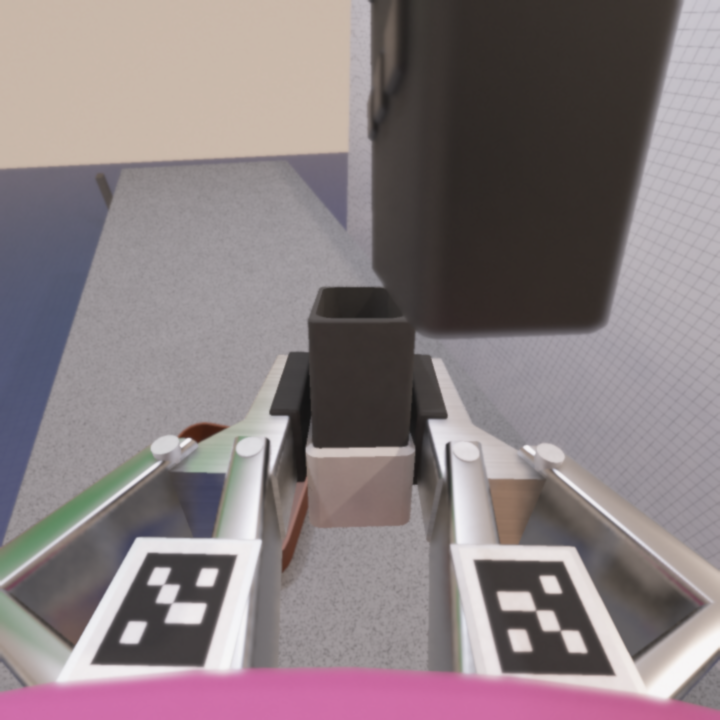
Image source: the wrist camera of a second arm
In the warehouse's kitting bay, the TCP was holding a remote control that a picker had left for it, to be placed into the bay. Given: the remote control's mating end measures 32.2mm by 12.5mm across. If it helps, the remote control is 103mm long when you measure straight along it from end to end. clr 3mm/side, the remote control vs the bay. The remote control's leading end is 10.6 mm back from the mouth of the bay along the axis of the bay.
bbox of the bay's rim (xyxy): [314, 287, 410, 318]
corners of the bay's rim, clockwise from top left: (323, 287), (387, 287), (410, 318), (314, 318)
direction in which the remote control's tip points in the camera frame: [0.02, 0.93, 0.36]
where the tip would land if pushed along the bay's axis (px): (437, 385)
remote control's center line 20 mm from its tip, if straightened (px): (467, 46)
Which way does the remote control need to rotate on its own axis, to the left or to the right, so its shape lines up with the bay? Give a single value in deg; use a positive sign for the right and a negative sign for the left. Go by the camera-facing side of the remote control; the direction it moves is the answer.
-1
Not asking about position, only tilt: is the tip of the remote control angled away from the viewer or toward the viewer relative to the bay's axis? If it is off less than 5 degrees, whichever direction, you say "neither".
neither
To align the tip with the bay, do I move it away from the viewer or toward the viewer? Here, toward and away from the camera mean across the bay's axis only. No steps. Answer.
away
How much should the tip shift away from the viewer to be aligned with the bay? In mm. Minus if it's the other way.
+49.3
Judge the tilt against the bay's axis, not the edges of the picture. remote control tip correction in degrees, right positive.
-2
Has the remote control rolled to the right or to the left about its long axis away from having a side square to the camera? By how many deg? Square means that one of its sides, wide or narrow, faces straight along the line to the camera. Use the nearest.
right, 16 degrees
